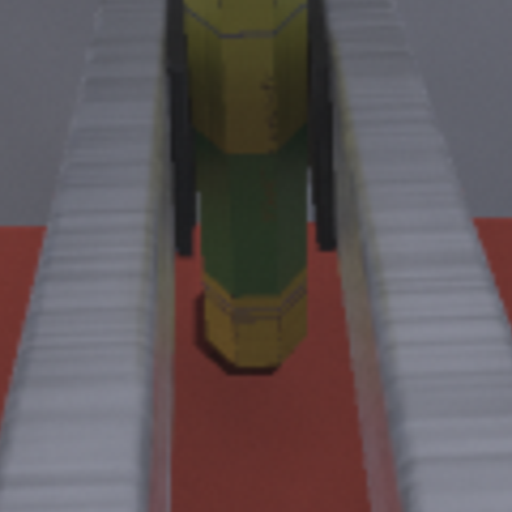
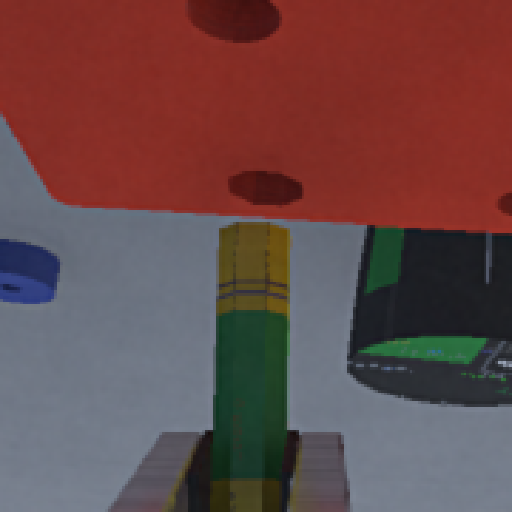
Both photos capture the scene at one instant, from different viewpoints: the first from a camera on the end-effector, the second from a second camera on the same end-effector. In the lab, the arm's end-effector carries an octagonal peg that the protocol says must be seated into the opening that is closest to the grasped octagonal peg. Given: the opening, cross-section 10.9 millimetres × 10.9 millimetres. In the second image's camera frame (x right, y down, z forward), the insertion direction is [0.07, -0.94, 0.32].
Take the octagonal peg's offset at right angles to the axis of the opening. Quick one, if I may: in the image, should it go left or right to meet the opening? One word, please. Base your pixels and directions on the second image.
right

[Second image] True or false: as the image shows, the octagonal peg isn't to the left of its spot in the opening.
False

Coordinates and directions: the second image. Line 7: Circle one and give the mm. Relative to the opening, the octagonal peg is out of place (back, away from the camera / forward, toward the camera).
Forward, toward the camera, 3.3 mm

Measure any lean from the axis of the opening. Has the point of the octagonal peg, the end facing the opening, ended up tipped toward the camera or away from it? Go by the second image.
Toward the camera

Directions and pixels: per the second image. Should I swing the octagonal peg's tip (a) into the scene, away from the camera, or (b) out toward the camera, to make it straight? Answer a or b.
a

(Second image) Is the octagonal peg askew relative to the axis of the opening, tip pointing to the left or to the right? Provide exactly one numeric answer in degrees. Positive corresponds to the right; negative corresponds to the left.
-5

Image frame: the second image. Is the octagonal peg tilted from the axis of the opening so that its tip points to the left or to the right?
Left
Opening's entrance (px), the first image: (247, 321)
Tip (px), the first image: (256, 317)
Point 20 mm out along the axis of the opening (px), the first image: (258, 230)
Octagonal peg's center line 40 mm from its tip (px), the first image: (247, 66)
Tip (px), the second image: (255, 233)
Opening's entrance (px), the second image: (265, 188)
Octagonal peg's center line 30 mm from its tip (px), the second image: (250, 446)
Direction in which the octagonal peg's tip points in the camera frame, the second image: [0.00, -0.97, 0.23]
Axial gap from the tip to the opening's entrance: 0.0087 m
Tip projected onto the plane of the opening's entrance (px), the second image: (261, 177)
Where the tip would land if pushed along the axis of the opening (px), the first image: (251, 354)
